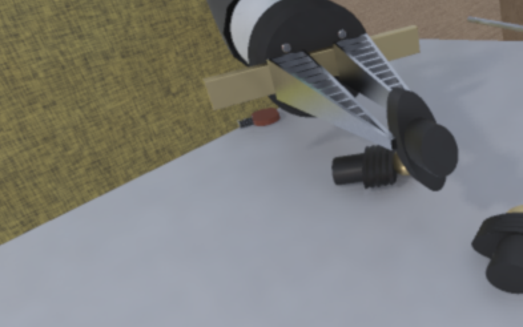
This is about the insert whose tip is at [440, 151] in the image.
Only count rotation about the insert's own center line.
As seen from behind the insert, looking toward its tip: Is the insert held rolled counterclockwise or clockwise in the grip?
Clockwise

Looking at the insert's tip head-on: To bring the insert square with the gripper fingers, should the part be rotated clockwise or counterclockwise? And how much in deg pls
Clockwise, 5.7°

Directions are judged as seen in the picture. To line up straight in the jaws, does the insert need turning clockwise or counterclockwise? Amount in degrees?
Clockwise, 5.7°
